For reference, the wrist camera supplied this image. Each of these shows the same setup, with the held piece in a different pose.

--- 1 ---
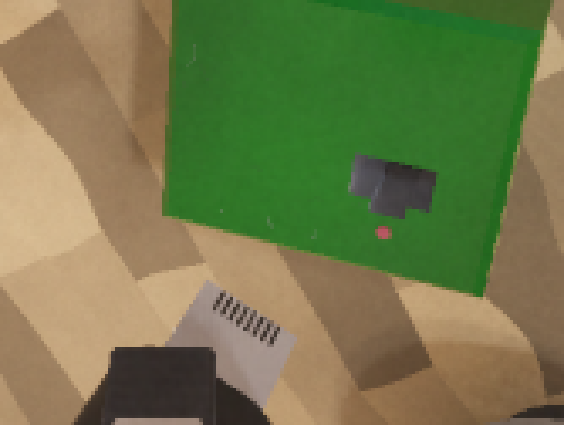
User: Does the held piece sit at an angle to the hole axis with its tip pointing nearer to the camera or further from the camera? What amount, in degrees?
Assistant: 0°

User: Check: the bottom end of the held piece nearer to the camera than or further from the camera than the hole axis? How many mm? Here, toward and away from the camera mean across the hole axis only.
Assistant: 2.9 mm nearer
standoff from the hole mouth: 46.0 mm

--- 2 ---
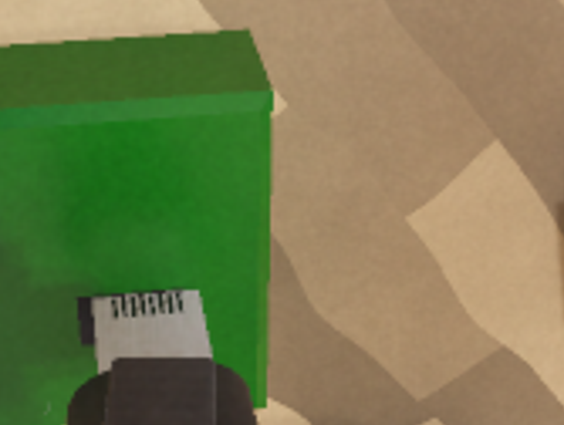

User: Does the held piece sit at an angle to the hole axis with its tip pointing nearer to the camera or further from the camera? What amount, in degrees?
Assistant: 0°
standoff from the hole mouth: 0.1 mm

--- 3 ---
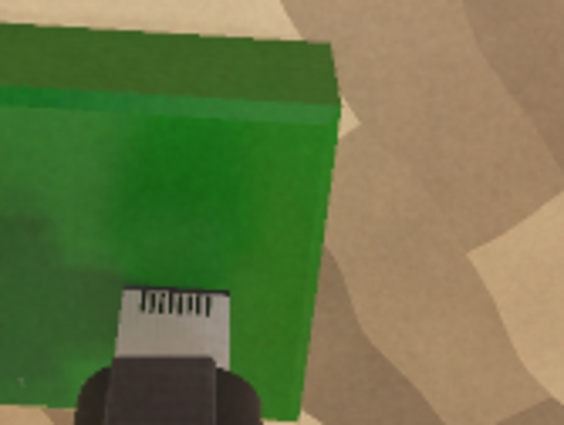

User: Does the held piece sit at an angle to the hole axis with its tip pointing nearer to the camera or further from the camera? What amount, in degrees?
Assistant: 0°

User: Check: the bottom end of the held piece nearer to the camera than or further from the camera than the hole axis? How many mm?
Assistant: 0.0 mm
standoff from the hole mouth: 0.7 mm
